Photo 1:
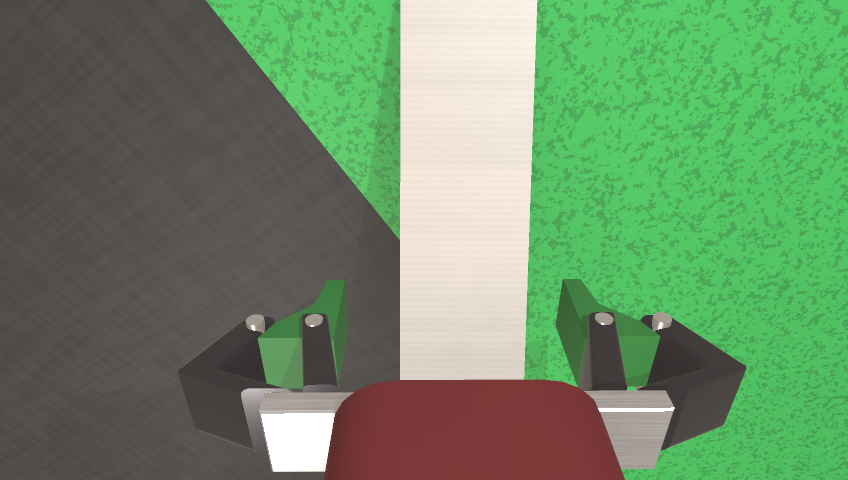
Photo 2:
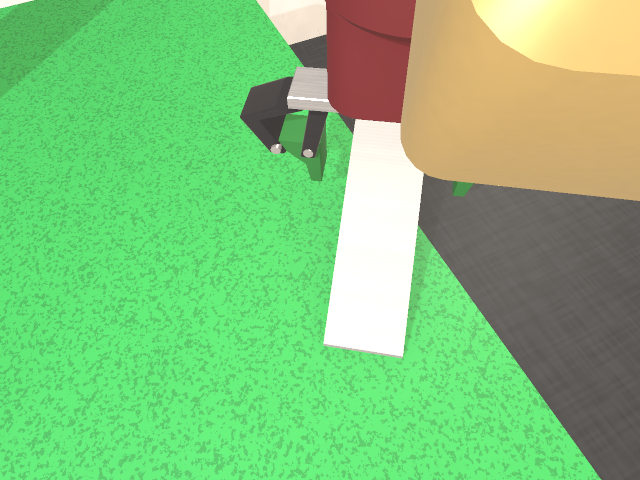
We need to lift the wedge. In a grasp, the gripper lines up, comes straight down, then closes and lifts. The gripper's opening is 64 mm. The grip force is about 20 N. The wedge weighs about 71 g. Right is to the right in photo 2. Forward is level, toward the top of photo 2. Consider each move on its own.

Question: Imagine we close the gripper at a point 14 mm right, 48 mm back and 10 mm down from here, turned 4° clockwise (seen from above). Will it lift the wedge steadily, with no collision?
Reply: No

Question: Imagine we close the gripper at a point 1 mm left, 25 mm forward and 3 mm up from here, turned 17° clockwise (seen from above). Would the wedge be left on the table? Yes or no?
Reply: Yes

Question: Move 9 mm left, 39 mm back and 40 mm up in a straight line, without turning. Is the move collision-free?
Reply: Yes

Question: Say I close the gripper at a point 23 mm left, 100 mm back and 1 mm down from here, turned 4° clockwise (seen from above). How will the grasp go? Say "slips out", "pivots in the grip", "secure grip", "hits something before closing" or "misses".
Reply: misses
